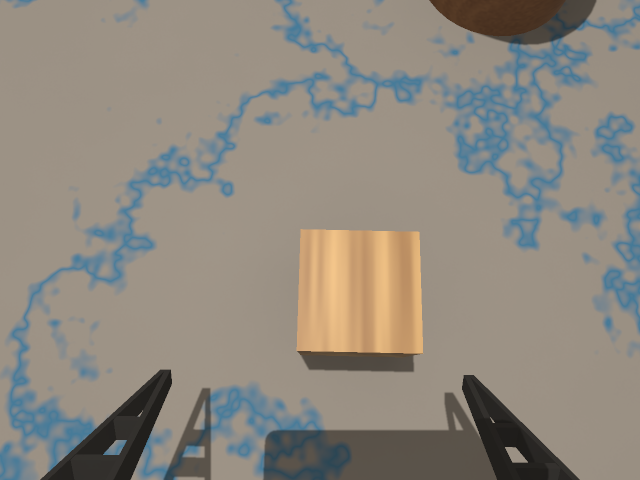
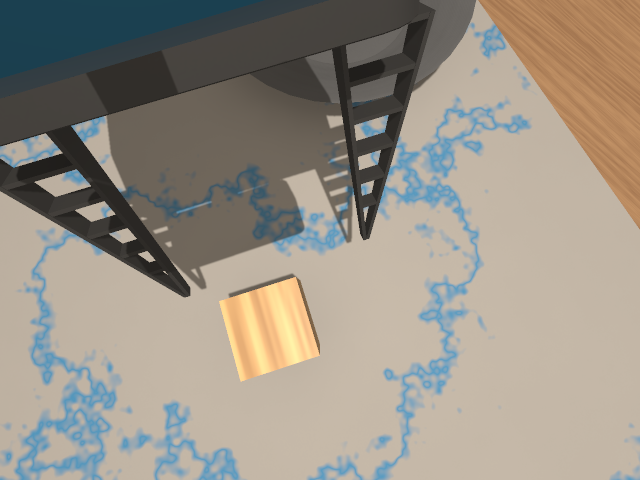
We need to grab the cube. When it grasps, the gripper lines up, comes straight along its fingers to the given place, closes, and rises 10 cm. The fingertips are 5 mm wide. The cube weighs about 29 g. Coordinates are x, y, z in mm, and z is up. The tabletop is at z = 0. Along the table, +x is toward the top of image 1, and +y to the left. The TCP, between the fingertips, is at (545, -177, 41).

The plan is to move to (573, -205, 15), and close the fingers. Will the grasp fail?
No.
